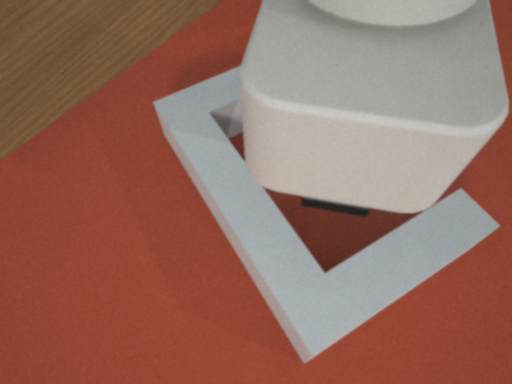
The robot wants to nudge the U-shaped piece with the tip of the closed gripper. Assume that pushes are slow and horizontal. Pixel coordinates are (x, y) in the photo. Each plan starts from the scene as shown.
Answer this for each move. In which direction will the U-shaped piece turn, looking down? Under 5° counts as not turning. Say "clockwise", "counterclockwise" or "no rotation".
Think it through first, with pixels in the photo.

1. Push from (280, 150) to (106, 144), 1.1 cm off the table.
Center of mass: (283, 184)
Looking along the push, its line passes 2.3 cm right of the center of mass.
Pushing on the right turns it counterclockwise.
Answer: counterclockwise

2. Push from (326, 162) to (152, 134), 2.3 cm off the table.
Center of mass: (283, 184)
Looking along the push, its line passes 1.0 cm right of the center of mass.
Pushing on the right turns it counterclockwise.
Answer: counterclockwise

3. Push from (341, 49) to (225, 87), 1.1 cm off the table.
Center of mass: (283, 184)
Looking along the push, its line passes 7.7 cm right of the center of mass.
Pushing on the right turns it counterclockwise.
Answer: counterclockwise
